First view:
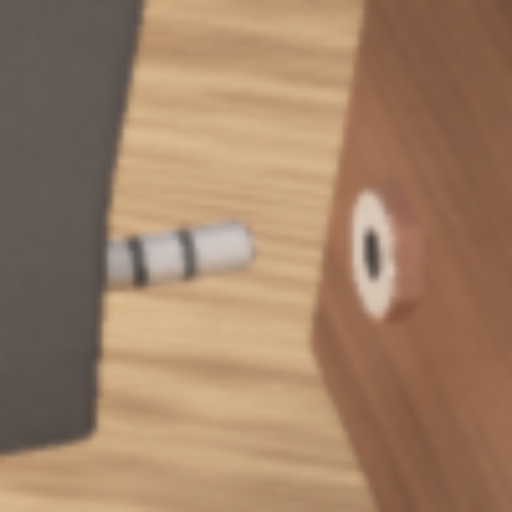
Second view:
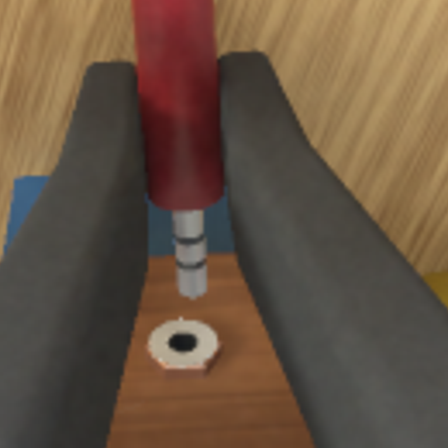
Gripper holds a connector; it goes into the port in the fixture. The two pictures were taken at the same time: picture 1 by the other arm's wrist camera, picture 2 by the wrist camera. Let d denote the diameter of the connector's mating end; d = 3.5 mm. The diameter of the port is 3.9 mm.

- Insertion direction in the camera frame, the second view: [0.00, 0.89, 0.46]
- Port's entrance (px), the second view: (183, 342)
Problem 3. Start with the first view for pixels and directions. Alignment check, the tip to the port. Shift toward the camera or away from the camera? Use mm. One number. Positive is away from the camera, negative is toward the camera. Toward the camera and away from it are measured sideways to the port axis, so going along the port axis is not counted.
-0.5
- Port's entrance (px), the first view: (372, 254)
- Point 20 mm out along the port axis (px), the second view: (181, 209)
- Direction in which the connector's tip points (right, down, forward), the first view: [0.95, -0.15, 0.26]
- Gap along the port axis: 8.5 mm
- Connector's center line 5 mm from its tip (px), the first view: (178, 255)
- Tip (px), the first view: (249, 244)
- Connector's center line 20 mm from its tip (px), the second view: (182, 145)
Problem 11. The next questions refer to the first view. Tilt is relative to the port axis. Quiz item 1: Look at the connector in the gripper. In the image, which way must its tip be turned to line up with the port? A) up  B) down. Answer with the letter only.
B
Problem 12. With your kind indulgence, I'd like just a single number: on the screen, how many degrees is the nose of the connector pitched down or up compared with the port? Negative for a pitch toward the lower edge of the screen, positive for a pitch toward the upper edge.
+4°
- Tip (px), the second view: (193, 291)
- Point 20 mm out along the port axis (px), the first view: (87, 278)
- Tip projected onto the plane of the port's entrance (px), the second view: (193, 345)
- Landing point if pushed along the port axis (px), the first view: (368, 234)
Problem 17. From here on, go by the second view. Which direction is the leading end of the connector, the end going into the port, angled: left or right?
right
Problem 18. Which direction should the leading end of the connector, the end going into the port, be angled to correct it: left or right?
left
